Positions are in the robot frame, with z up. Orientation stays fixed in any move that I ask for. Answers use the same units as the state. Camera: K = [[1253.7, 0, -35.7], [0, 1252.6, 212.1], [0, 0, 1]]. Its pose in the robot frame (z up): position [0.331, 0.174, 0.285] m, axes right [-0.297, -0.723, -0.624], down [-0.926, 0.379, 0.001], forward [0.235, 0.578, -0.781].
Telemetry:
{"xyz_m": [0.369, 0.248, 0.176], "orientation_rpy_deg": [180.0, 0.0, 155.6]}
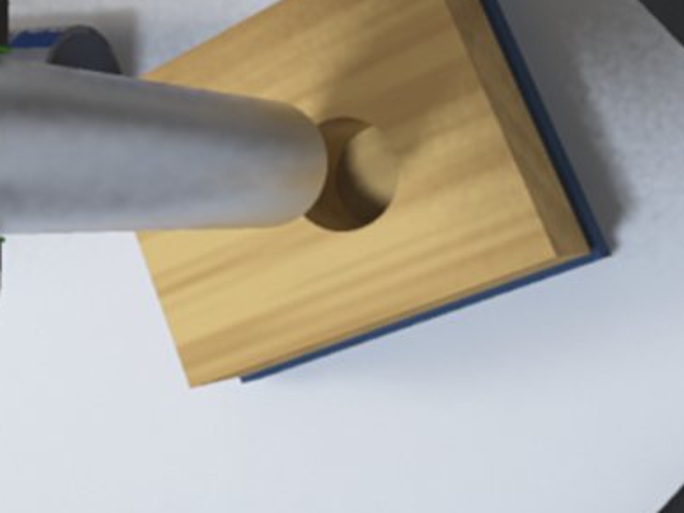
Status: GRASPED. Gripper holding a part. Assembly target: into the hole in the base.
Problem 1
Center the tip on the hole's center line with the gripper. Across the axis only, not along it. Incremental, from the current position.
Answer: [-0.001, 0.000, 0.000]
